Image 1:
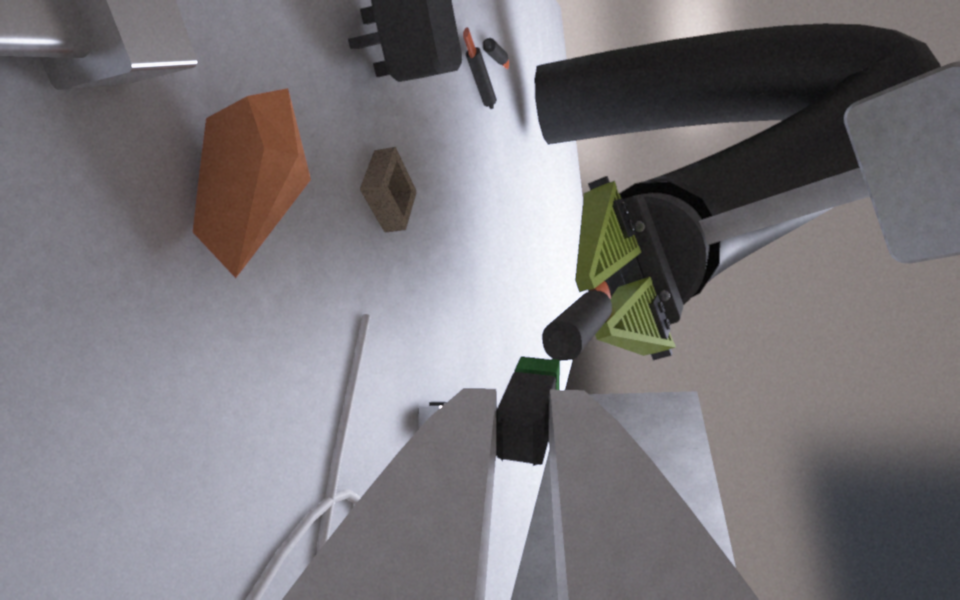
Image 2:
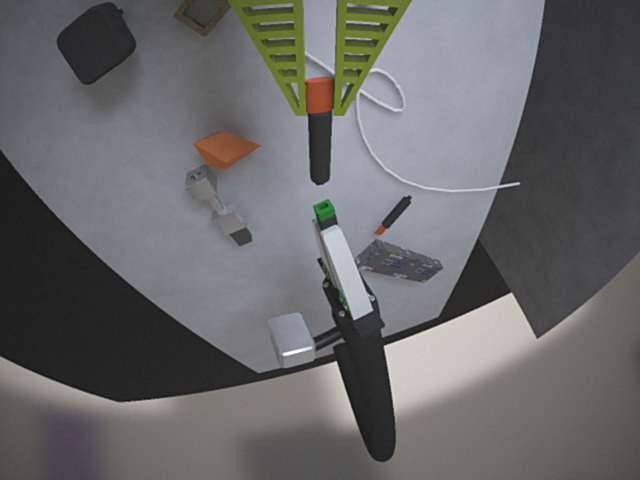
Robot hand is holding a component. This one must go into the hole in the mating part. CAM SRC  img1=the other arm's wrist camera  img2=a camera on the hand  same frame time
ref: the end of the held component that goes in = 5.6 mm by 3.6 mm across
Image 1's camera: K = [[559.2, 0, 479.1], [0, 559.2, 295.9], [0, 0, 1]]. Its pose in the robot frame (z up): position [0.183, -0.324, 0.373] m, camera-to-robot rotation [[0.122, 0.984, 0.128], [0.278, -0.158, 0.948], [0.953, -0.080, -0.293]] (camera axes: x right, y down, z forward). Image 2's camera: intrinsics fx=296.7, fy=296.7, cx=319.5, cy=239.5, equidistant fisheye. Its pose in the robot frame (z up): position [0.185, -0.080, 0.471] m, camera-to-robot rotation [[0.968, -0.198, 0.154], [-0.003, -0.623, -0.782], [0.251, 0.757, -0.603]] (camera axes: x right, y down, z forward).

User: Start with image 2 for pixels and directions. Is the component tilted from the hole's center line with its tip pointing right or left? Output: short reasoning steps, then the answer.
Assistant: Tip at (319, 182)
50 mm back along its center line: (319, 107)
If it were straight, that would be at (299, 105)
The difference has a component of 19.2 px right
At about 2.27 px/mm, that's 19.2 / 2.27 = 8.5 mm
Its tail end leans asin(8.5 / 50) = 10° that way, so its tip points left
Final answer: left
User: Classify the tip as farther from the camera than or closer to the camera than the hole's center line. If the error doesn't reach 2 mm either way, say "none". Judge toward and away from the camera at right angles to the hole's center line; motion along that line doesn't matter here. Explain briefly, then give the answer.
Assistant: Image 2: tip at (319, 182), hole at (323, 206)
Image 1: tip at (556, 346), hole at (539, 379)
Let g be the gap along the axis, d the offset away from image 2's camera, and s the offset to the right in image 2
s ≈ 1.6 mm
In image 2 it looks 13.1 mm out along the axis: 0.67 g + 0.74 d = 13.1
In image 1 it looks 9.2 mm out along the axis: 0.5 g - 0.42 d - 0.75 s = 9.2
Solving: g = 20.3 mm, d = -0.6 mm
Final answer: none
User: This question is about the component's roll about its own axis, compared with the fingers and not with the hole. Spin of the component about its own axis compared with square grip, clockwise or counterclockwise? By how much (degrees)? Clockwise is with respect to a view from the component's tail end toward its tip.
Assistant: 14° counterclockwise
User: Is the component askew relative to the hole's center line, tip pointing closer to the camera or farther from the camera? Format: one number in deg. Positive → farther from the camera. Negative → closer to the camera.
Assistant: 5
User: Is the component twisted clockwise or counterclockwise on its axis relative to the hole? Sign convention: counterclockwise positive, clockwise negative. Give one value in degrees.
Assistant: -11
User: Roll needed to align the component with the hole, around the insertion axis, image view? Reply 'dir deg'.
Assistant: ccw 11
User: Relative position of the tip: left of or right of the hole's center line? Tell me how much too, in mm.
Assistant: 1.6 mm right
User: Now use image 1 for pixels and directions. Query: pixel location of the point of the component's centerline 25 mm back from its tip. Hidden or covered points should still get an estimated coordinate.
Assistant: (578, 323)
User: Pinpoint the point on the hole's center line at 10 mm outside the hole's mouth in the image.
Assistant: (546, 359)
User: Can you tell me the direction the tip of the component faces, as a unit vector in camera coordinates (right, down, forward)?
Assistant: [-0.39, 0.19, -0.90]
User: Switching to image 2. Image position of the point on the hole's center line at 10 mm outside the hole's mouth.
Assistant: (320, 195)
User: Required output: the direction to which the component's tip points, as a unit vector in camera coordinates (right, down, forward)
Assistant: [0.00, 0.52, 0.85]
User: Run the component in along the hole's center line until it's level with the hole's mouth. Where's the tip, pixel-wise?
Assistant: (326, 206)
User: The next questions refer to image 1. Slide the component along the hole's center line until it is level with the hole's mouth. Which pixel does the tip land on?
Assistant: (543, 385)
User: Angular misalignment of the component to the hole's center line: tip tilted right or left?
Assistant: left
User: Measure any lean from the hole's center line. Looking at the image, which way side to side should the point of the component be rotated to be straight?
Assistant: Right
